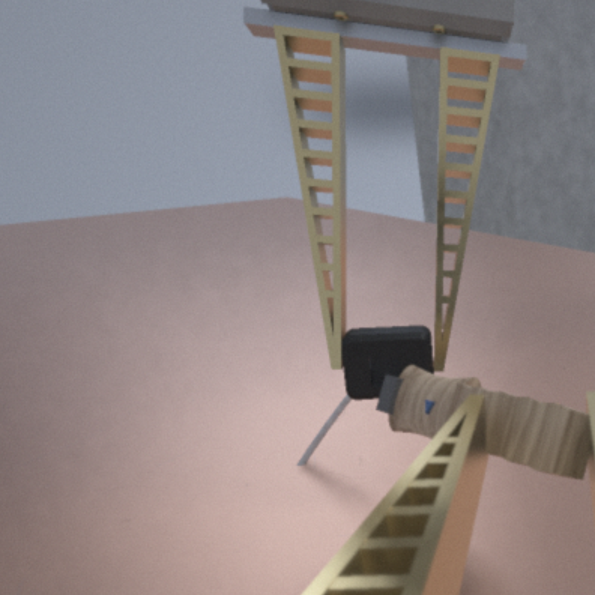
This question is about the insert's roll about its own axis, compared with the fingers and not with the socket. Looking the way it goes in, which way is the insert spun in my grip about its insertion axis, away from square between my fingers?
Clockwise
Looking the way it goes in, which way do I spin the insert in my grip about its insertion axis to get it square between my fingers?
Counterclockwise
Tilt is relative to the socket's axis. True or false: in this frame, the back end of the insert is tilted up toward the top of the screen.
True
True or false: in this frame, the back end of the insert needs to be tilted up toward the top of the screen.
False
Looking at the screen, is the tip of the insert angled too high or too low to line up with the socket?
Too low
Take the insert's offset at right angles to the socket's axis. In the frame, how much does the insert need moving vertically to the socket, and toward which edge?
5 mm, toward the bottom edge
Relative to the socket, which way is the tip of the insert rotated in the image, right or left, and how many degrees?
Left, 30 degrees
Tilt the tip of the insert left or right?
Right
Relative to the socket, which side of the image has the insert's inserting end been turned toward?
Left
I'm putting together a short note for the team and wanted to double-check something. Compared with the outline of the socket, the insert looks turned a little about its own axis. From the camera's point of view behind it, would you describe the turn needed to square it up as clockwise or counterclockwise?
Counterclockwise
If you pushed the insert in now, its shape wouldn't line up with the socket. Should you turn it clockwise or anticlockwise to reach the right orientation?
Turn it anticlockwise.
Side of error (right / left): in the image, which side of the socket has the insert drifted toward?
Right
